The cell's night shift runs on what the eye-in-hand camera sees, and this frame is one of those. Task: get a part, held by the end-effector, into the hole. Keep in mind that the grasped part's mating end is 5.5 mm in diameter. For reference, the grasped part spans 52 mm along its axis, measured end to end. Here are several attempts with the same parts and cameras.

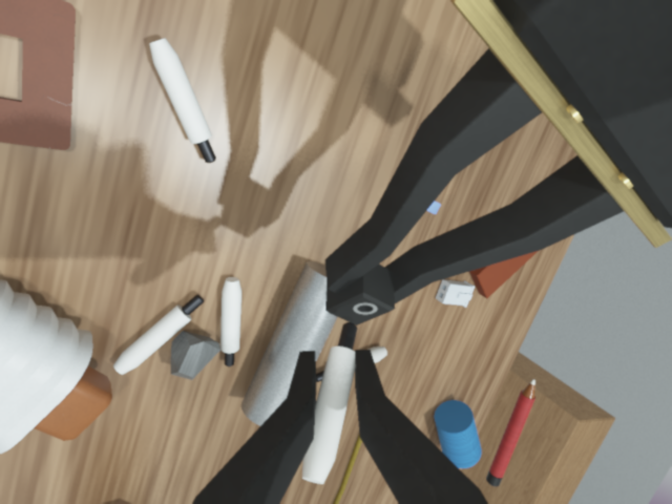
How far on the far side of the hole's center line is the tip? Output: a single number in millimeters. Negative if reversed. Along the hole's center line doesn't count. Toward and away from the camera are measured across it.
-1
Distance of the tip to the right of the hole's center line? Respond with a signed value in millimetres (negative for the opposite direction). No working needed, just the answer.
-5
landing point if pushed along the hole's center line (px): [350, 307]

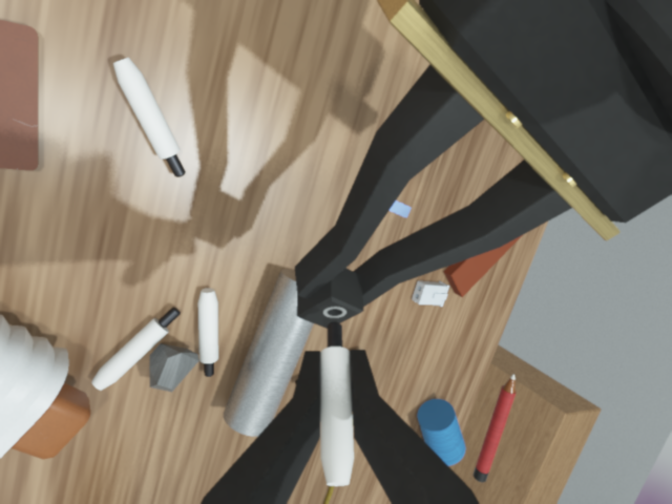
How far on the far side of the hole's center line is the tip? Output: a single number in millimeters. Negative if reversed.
-5
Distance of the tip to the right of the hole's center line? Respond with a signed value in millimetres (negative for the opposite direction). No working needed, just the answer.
0
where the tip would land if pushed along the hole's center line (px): [334, 305]

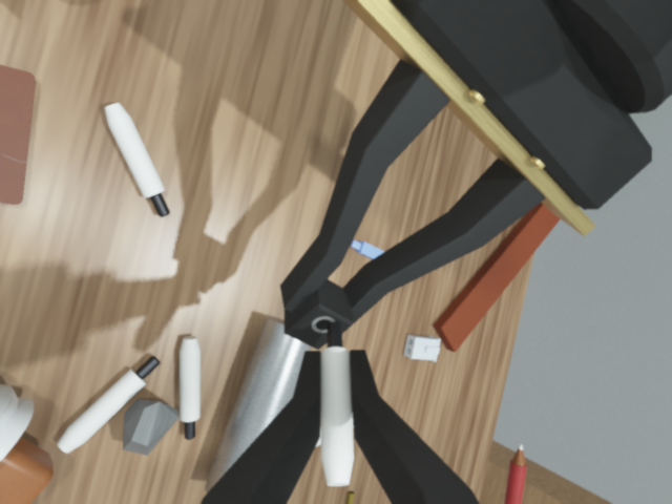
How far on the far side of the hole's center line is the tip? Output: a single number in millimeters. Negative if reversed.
-2
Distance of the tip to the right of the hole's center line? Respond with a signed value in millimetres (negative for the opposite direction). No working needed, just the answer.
4
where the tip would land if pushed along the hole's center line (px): [334, 320]

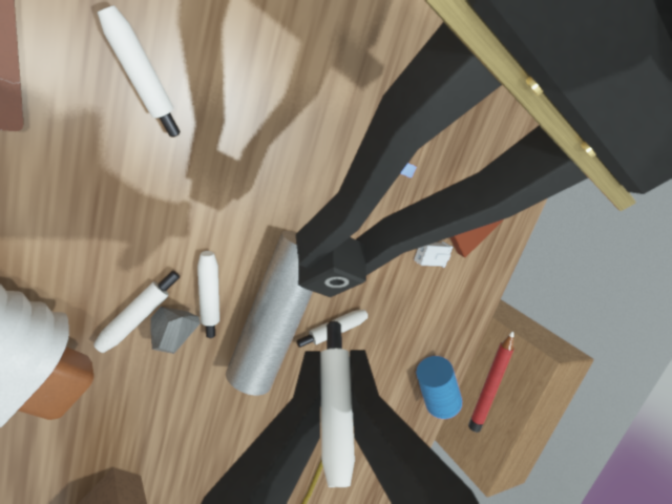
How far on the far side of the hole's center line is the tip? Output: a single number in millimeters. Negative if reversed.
1
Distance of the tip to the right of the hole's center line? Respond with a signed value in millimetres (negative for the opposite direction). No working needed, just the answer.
-1
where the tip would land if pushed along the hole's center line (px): [333, 283]

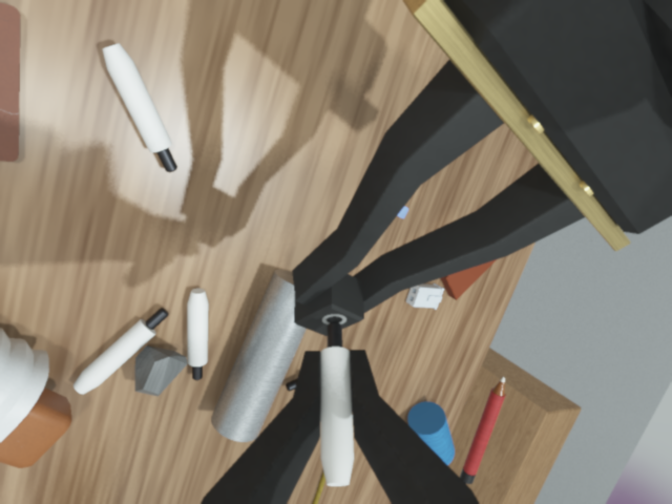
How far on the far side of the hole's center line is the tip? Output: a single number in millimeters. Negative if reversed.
0
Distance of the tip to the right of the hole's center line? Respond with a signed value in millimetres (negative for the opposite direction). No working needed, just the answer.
0
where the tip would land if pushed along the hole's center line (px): [334, 319]

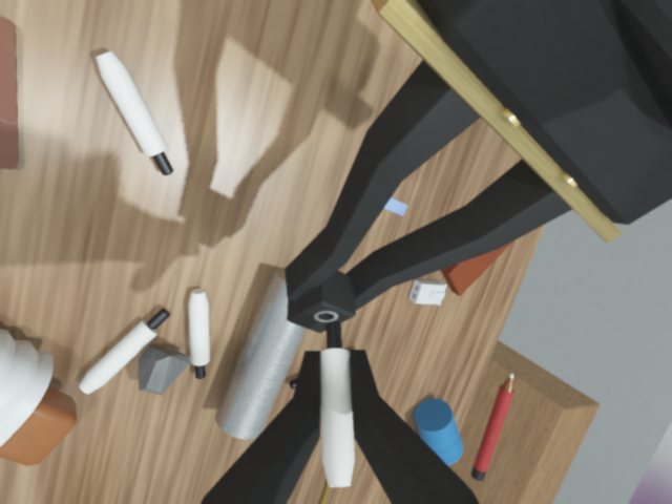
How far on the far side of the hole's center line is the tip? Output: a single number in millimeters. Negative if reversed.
-3
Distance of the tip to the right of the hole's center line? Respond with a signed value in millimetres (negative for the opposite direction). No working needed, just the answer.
3
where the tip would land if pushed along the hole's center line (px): [333, 312]

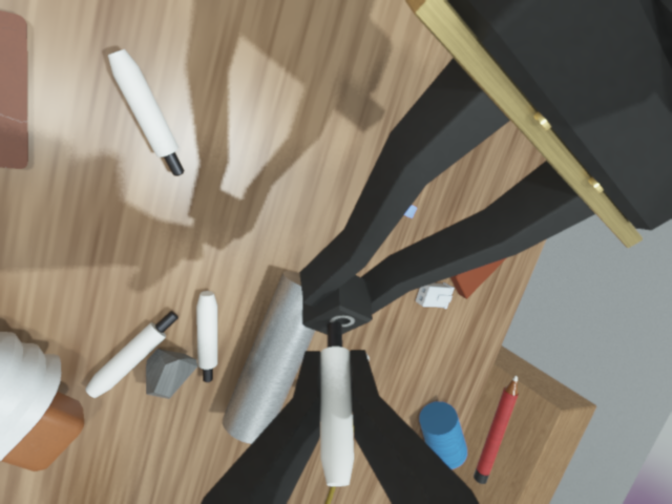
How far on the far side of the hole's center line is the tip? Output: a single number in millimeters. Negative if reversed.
0
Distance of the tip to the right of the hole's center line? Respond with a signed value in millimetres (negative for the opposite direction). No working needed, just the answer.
-3
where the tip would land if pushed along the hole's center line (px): [334, 321]

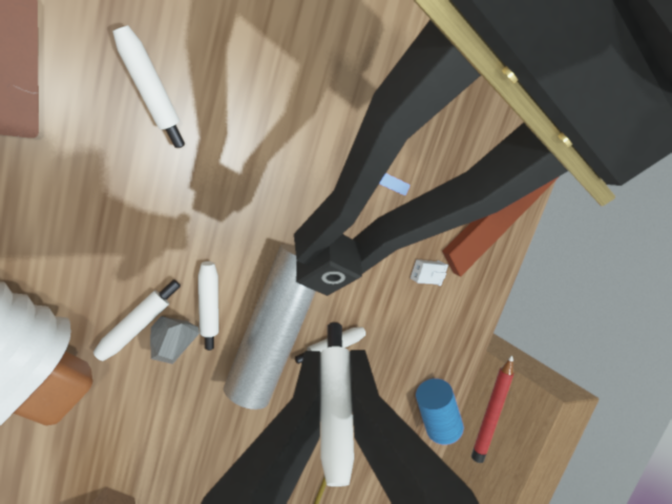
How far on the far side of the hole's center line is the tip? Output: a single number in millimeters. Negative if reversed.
0
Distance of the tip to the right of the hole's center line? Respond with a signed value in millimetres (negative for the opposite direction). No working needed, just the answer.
0
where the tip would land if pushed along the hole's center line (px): [333, 277]
